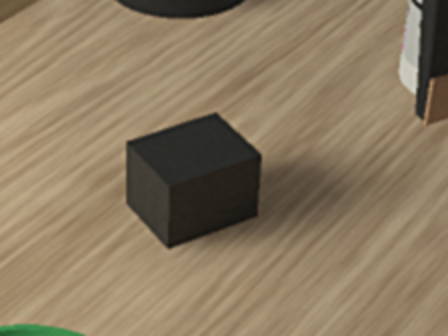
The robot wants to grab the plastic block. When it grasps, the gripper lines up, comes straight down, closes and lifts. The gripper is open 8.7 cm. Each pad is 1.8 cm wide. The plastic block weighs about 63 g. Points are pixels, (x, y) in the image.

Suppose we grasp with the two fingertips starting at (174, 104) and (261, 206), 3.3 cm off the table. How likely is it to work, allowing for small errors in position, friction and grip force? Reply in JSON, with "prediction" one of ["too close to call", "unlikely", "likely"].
{"prediction": "likely"}
